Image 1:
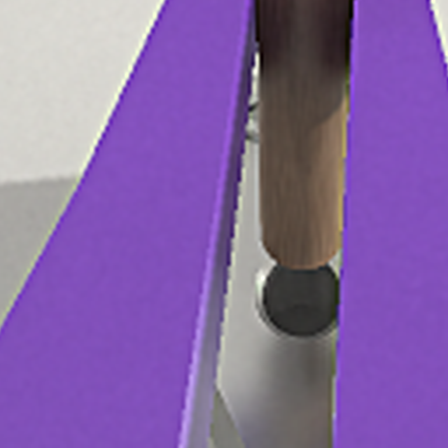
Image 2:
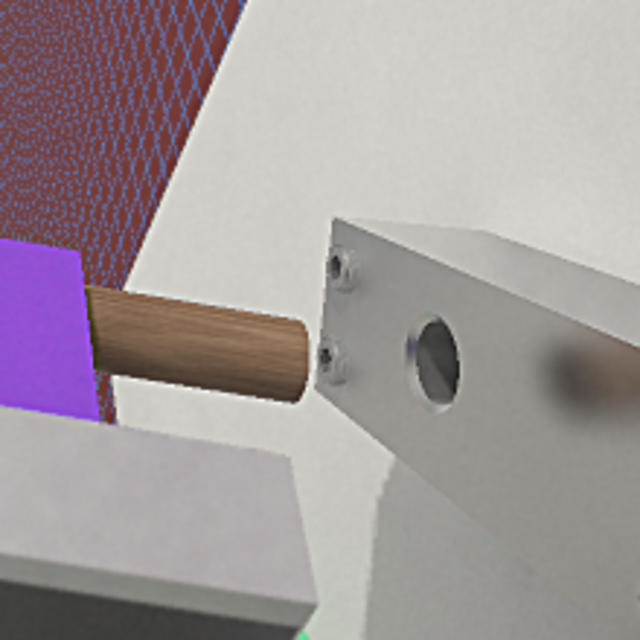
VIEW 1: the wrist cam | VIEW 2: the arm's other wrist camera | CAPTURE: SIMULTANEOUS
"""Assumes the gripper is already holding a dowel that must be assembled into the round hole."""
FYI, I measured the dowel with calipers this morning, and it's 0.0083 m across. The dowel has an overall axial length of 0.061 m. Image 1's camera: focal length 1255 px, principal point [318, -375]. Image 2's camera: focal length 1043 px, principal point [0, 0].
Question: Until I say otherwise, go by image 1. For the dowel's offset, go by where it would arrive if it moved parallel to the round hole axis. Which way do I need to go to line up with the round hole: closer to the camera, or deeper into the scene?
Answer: Deeper into the scene.
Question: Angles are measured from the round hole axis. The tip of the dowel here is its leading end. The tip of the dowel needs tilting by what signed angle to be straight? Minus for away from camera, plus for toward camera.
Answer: -6.9°
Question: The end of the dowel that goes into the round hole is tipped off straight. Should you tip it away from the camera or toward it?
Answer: away
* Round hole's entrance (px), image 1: [302, 291]
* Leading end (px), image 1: [302, 229]
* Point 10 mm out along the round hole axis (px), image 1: [303, 246]
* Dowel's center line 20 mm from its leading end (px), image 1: [303, 94]
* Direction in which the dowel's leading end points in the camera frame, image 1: [-0.01, 0.86, 0.52]
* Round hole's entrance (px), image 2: [431, 362]
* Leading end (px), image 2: [295, 361]
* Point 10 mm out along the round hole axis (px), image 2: [342, 355]
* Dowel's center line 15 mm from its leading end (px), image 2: [152, 337]
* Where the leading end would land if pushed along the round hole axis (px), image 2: [435, 371]
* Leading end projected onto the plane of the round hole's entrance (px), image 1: [300, 301]
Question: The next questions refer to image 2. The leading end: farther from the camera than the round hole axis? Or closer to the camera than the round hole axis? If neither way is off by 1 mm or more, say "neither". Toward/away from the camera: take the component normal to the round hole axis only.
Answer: neither
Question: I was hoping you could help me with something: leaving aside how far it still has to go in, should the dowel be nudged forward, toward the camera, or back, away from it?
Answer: back
